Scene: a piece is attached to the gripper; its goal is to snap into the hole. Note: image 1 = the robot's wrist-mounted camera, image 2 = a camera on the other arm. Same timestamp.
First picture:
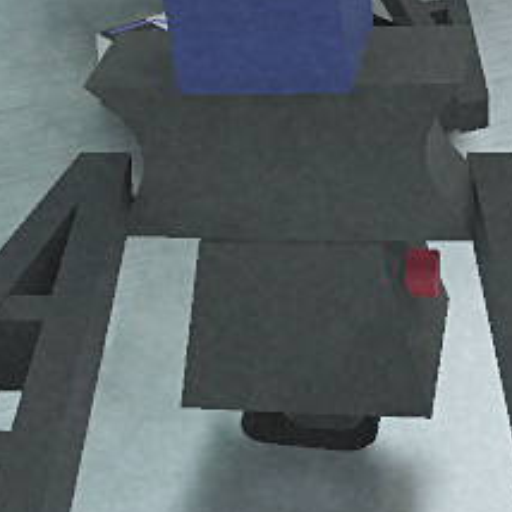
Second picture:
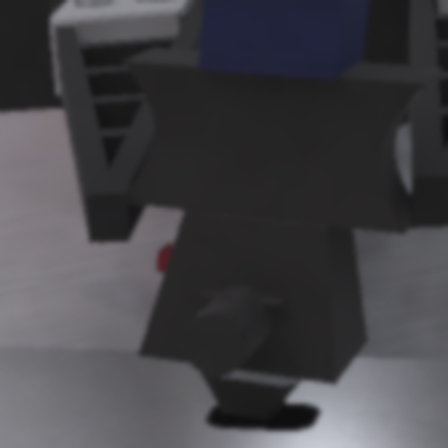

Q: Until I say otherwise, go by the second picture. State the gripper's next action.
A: Tilt the piece's top 7° left and 3° toward the camera, pivoting on its tip. Twist it 2° counterclockwise, as seen from its top. Shift the piece 1 mm right. Then slide it straight in.
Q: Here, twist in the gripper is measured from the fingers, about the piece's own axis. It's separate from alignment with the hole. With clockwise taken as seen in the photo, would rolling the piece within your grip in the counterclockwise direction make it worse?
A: No
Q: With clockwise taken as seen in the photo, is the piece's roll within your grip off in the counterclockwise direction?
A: No
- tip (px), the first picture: (328, 414)
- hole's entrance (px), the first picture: (310, 418)
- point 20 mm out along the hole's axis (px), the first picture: (311, 191)
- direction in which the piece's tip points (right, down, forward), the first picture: [0.12, 0.91, 0.40]
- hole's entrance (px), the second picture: (262, 415)
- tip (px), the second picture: (248, 410)
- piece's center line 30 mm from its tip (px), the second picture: (279, 84)
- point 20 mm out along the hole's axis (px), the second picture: (256, 209)
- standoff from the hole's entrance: 0 mm
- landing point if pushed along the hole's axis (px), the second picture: (248, 415)
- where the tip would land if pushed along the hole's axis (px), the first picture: (328, 420)
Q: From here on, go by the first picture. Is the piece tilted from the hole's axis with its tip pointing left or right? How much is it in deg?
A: right, 6°
